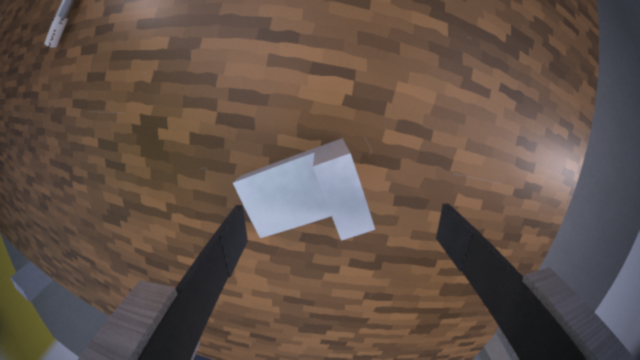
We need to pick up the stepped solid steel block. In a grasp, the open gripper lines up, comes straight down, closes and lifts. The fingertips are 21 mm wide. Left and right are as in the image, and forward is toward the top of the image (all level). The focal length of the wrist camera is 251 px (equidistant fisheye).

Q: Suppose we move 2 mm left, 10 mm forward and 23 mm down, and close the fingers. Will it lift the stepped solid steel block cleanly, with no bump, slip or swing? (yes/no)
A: yes
